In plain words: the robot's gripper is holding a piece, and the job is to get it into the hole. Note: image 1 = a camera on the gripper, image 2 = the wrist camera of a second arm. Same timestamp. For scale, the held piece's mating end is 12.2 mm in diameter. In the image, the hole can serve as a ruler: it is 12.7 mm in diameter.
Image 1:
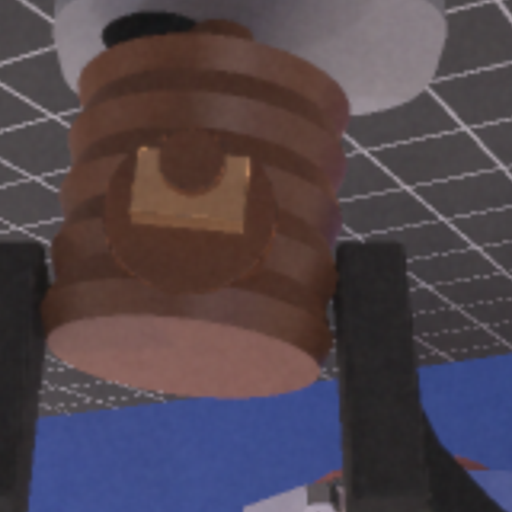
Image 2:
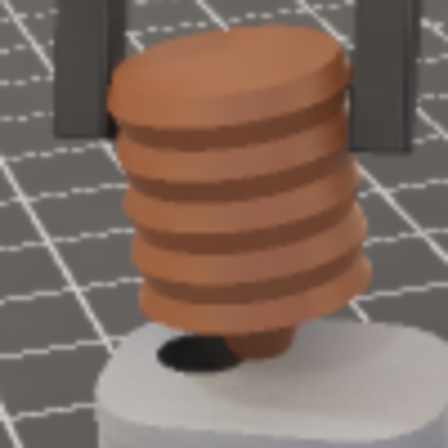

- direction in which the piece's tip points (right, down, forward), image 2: [0.13, 0.85, 0.52]

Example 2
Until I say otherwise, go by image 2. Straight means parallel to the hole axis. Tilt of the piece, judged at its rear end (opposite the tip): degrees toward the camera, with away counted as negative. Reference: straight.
-3°

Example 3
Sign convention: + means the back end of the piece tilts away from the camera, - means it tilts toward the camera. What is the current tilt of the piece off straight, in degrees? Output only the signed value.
+3
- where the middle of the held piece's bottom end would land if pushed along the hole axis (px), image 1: (222, 32)
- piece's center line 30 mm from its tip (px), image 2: (234, 130)
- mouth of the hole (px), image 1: (155, 38)
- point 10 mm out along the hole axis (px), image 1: (153, 115)
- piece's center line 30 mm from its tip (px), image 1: (192, 279)
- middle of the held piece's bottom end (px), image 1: (222, 36)

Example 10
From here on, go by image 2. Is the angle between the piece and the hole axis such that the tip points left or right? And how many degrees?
right, 5°

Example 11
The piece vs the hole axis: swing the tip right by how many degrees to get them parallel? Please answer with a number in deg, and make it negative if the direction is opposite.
-5
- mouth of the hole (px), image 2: (203, 352)
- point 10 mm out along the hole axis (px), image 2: (200, 284)
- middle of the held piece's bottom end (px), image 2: (262, 348)
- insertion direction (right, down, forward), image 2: [0.04, 0.82, 0.56]
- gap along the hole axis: 0.5 mm
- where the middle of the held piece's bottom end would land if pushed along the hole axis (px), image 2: (262, 352)
